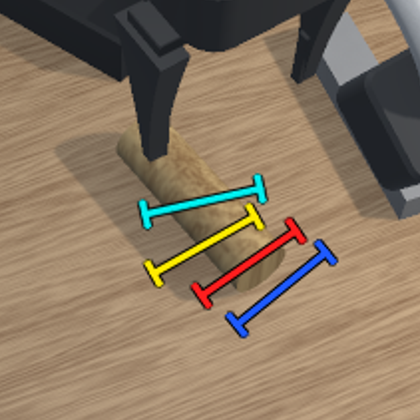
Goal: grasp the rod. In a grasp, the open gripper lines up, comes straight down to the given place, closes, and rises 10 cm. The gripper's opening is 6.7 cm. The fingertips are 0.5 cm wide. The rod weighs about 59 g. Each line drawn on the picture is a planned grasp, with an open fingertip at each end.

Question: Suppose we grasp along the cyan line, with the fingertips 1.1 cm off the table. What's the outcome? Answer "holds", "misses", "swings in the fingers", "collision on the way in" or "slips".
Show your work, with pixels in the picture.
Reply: Open fingertips: [145, 214] and [260, 188]
Way in: clear.
The fingers overlap it by 2.3 cm from their tips.
Width at the pads: 3.7 cm
Once gripped, the pads press on it about 20° from head-on.
Weight: about 59 g
Center of mass: [198, 200], 0.3 cm horizontally from the middle of where it's gripped
The pads can hold that.
Answer: holds
